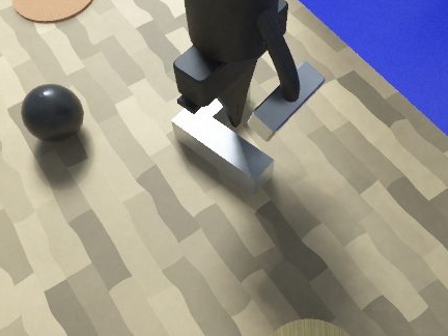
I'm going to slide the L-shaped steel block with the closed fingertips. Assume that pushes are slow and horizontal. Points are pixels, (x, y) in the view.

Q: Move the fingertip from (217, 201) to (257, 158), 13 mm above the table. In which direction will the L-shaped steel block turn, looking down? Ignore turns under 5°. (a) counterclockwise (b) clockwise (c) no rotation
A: a
